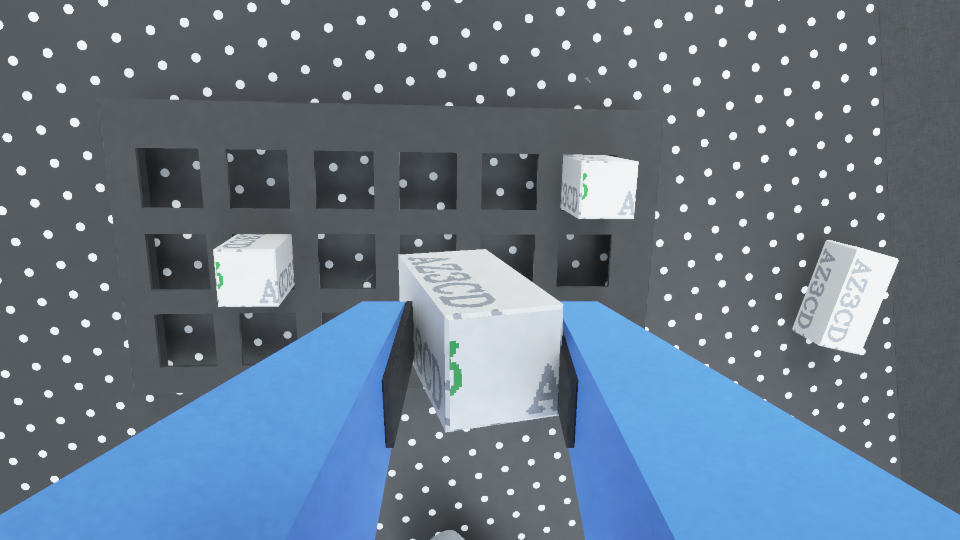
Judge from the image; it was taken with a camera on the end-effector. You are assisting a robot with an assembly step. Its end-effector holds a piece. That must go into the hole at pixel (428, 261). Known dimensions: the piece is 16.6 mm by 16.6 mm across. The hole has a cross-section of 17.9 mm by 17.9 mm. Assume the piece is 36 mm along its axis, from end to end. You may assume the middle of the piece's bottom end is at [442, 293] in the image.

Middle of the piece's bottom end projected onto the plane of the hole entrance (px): [432, 223]
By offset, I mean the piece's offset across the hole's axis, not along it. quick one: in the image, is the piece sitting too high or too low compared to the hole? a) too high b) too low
a
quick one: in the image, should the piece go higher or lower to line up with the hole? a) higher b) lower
b
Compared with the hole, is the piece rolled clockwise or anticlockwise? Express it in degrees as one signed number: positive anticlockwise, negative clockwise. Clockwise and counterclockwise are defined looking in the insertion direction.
1
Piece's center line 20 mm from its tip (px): [472, 328]
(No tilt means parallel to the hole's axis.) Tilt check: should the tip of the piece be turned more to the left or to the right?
right
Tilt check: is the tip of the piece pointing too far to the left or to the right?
left
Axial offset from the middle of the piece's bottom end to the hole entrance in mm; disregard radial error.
Unclear from nearly end-on: probably 74 to 95 mm. A look from the side would help.
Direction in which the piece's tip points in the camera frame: [-0.29, -0.24, 0.93]
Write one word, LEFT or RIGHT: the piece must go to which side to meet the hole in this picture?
LEFT
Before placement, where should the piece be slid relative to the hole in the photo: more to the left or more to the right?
It should be slid more to the left.
